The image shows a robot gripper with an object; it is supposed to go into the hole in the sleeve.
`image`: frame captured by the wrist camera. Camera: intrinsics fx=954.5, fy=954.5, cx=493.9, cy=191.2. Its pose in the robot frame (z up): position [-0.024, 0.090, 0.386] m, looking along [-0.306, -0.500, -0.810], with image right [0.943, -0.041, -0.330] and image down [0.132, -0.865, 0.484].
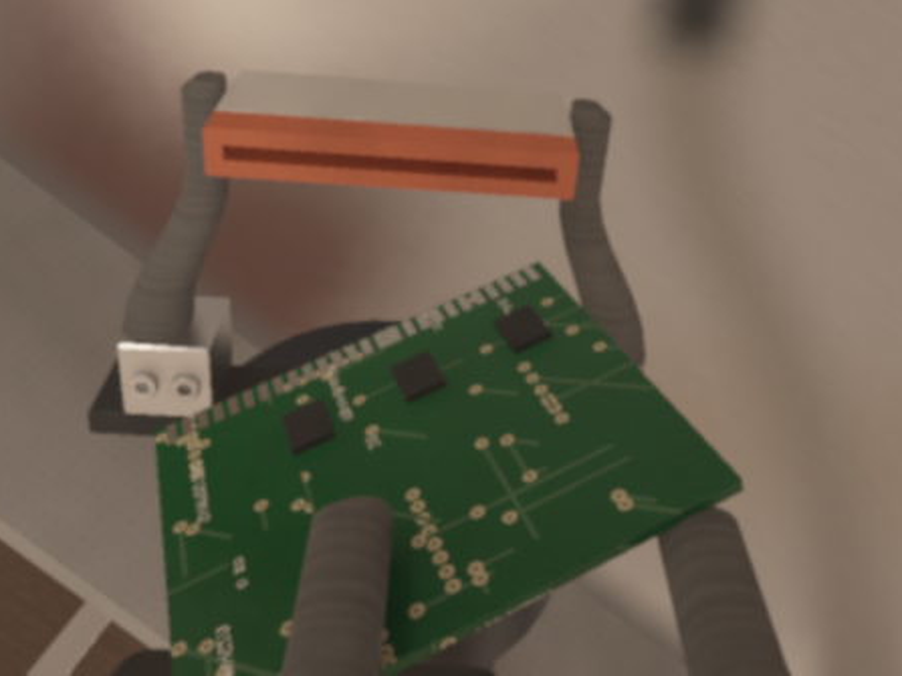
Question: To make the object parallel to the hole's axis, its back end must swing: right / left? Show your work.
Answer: Leading end at [356, 346]
30 mm back along its center line: [421, 488]
If it were straight, that would be at [326, 521]
The difference has a component of 88.5 px right
At about 9.6 px/mm, that's 88.5 / 9.6 = 9.2 mm
Its back end leans asin(9.2 / 30) = 18° that way, so its leading end points left
Answer: left
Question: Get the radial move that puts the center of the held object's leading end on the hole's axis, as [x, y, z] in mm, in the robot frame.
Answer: [2.2, 7.4, -1.1]
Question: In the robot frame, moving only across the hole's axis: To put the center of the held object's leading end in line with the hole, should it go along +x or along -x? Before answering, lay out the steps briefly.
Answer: Move right ≈ 0.6 mm, along [0.91, -0.24, -0.33]
Move to the far side ≈ -7.8 mm, along [-0.21, -0.97, 0.12]
x: 0.6 × 0.91 + -7.8 × -0.21 = 2.2 mm
Answer: +x
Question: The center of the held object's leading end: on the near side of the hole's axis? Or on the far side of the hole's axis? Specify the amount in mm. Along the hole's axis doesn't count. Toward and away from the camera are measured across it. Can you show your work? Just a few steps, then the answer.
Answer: Leading end at [356, 346], hole at [392, 164]
Gap along the axis ≈ 39.3 mm
Pushed straight in, it lands at [381, 204]
Its miss has a component of 41.3 px to the far side
Scale that way ≈ 5.32 px/mm
Offset = 41.3 / 5.32 = 7.8 mm
Answer: far side, 7.8 mm
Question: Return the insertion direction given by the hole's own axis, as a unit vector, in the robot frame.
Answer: [-0.35, -0.04, -0.94]
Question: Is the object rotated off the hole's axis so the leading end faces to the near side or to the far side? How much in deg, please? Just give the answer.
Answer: far side, 9°
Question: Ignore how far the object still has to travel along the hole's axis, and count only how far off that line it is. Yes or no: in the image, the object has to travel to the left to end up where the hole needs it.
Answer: No
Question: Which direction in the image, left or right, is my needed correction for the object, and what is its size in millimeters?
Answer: Right, 0.6 mm
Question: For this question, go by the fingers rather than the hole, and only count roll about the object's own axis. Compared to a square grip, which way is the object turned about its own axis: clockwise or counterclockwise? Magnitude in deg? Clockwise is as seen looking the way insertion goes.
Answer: counterclockwise, 18°
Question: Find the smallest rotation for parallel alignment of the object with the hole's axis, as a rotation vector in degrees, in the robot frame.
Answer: [4, -20, -1]
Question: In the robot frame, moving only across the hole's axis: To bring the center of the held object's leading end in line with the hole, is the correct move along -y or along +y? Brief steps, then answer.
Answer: Move right ≈ 0.6 mm, along [0.91, -0.24, -0.33]
Move to the far side ≈ -7.8 mm, along [-0.21, -0.97, 0.12]
y: 0.6 × -0.24 + -7.8 × -0.97 = 7.4 mm
Answer: +y
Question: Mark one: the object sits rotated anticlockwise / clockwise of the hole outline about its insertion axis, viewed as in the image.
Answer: anticlockwise
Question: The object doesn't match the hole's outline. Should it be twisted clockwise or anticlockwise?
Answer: clockwise
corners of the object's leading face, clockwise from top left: [159, 427], [533, 262], [536, 272], [164, 437]
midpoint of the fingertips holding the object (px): [525, 520]
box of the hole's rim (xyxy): [222, 145, 559, 183]
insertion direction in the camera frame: [-0.02, -0.46, 0.89]
